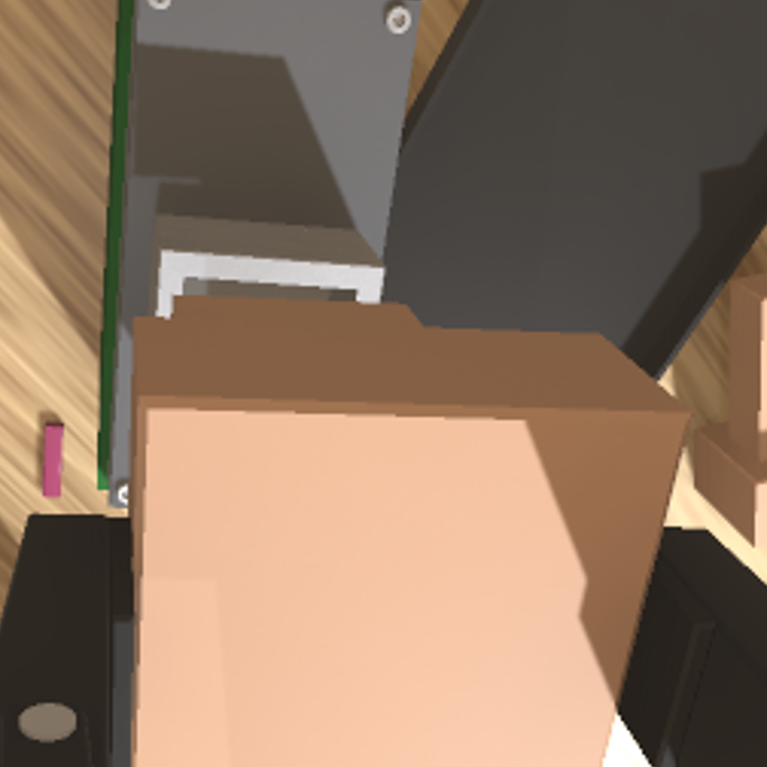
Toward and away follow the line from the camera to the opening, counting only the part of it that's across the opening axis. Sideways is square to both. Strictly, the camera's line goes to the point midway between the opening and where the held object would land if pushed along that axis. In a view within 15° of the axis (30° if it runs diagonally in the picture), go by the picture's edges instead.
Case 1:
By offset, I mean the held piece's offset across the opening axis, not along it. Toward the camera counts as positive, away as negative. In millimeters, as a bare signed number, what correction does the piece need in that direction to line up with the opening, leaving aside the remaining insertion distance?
-20.1
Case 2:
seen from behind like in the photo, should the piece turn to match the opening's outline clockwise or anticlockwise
clockwise
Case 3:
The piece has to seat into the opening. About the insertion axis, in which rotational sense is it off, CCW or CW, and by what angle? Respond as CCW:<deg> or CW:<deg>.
CCW:2
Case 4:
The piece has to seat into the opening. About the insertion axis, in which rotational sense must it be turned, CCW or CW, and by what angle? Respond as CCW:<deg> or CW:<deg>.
CW:2
